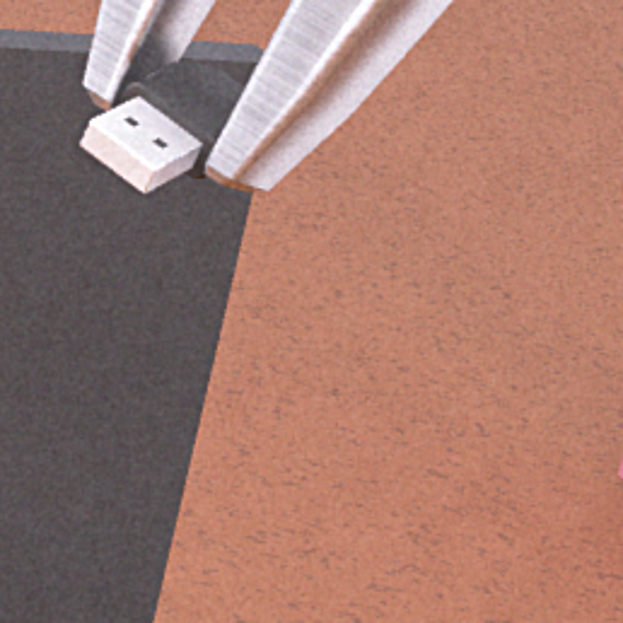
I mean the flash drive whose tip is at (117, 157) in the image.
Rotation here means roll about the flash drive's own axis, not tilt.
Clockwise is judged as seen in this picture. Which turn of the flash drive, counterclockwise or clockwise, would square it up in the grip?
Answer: Counterclockwise
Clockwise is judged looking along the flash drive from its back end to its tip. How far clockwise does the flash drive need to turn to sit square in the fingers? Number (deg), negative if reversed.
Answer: 8
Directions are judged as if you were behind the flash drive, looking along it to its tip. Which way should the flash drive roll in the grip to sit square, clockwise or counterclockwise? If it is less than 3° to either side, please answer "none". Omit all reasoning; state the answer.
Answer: Clockwise
